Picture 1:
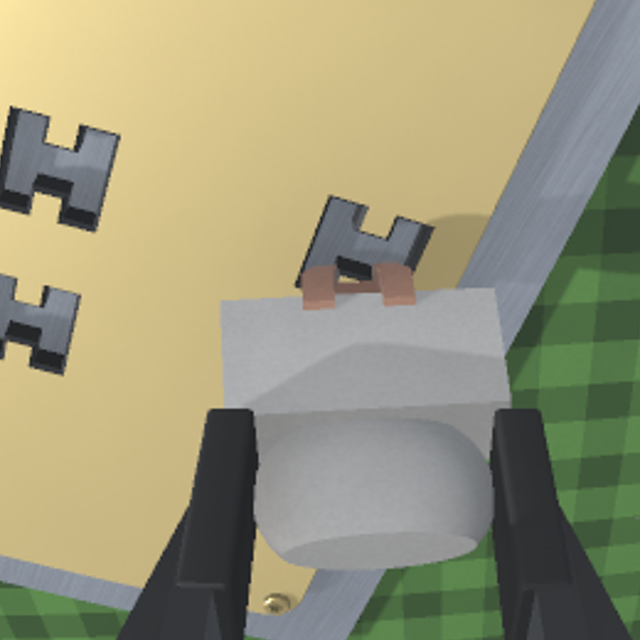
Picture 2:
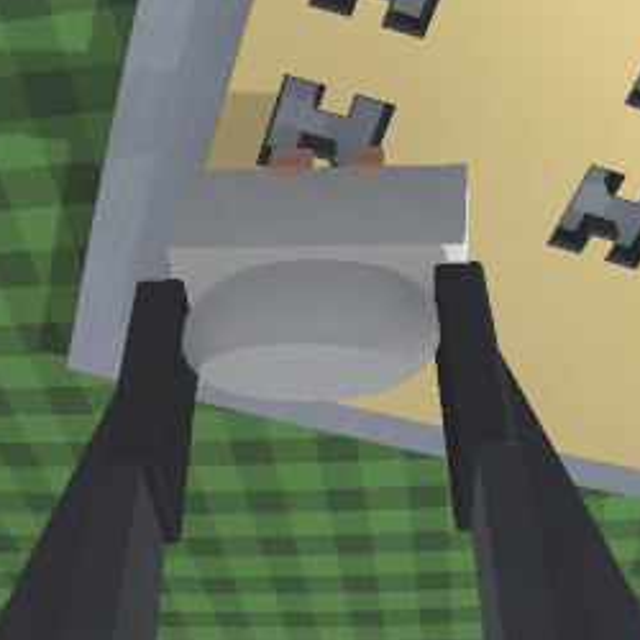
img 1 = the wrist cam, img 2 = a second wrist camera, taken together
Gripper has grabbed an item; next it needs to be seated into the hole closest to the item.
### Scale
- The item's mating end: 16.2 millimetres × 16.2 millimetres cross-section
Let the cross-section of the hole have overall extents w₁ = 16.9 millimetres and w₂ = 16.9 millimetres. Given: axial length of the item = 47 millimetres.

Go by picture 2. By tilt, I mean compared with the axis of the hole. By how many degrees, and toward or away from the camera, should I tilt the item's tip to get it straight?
9 degrees, toward the camera.
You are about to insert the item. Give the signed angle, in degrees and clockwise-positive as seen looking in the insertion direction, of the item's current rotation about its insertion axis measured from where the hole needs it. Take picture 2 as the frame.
-21°
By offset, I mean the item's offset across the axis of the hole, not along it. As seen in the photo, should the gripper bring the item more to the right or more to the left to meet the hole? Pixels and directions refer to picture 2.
It should bring it more to the left.
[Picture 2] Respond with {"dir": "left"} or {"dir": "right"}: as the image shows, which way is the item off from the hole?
{"dir": "right"}
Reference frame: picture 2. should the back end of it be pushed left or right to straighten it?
right
